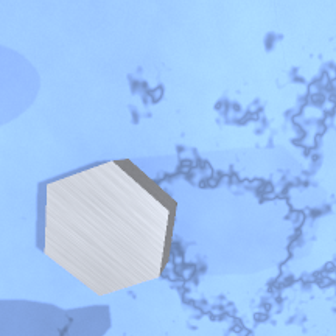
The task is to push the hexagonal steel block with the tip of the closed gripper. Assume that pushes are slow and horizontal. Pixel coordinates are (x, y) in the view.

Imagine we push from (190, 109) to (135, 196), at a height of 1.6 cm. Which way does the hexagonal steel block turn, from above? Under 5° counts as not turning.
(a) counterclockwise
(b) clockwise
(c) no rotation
c
